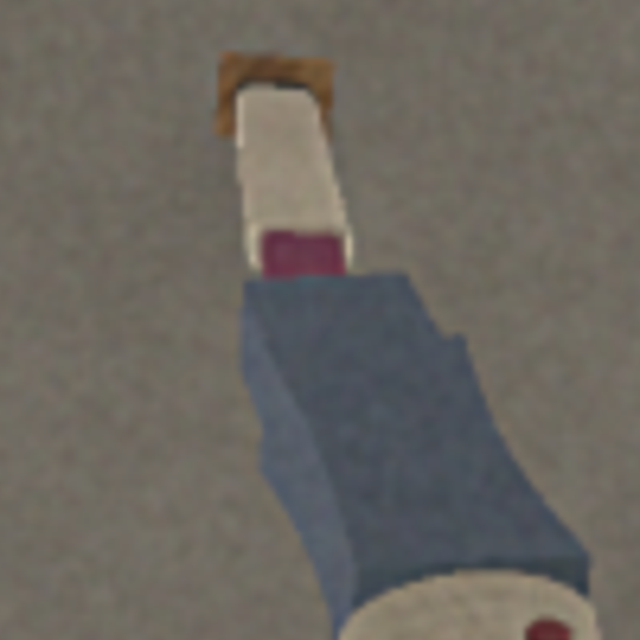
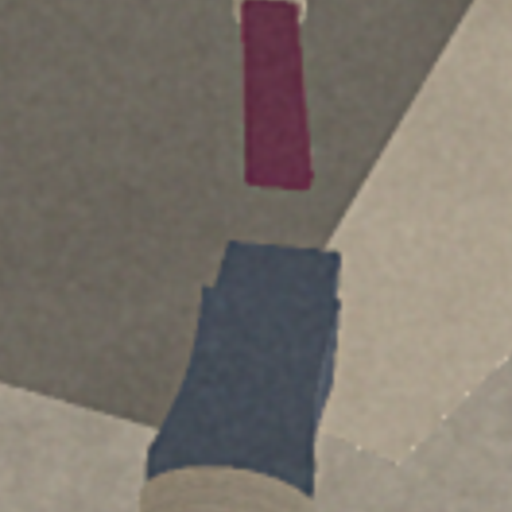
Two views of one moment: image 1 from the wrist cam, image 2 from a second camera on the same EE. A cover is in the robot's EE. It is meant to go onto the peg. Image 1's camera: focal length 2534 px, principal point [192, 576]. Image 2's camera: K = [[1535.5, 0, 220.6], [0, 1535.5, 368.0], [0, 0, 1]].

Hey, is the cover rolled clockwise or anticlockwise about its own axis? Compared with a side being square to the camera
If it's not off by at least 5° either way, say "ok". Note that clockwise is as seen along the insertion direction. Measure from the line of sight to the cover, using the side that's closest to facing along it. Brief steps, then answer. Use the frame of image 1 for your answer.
Across its leading end, its midline runs from [240, 327] to [406, 319]
Square to the camera, that would run from [247, 359] to [400, 286]
So it's rolled about 25° clockwise
So: Clockwise

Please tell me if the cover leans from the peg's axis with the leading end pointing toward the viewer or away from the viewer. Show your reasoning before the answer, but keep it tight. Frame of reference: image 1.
If it were straight, the cover would be seen about 15° from end-on
It's seen about 26° from end-on
Its tail end leans 26 - 15 = 11° away from the viewer, so its leading end points toward the viewer
So: Toward

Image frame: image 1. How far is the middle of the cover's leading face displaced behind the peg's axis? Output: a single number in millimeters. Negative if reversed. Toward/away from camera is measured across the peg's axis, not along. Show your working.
Image 1: leading end at [323, 323], peg at [322, 375]
Image 2: leading end at [282, 277], peg at [279, 177]
Let g be the gap along the axis, d the offset away from image 1's camera, and s the offset to the right in image 1
s ≈ 1.1 mm
In image 1 it looks -5.1 mm out along the axis: 0.28 g + 0.96 d - 0.01 s = -5.1
In image 2 it looks 14.4 mm out along the axis: 0.51 g - 0.86 d + 0.07 s = 14.4
Solving: g = 12.8 mm, d = -9.0 mm
So: -9.0

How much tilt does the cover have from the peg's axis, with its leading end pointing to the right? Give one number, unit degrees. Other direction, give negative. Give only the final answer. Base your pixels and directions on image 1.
-6
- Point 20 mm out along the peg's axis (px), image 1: [332, 432]
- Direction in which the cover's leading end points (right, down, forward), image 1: [-0.14, -0.48, 0.86]
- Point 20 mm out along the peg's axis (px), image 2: [283, 251]
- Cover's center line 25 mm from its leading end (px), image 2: [263, 358]
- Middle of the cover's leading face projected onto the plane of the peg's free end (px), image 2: [279, 229]
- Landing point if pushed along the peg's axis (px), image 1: [317, 290]

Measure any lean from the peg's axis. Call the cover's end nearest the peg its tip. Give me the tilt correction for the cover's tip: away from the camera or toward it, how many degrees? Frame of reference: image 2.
Toward the camera, 10°
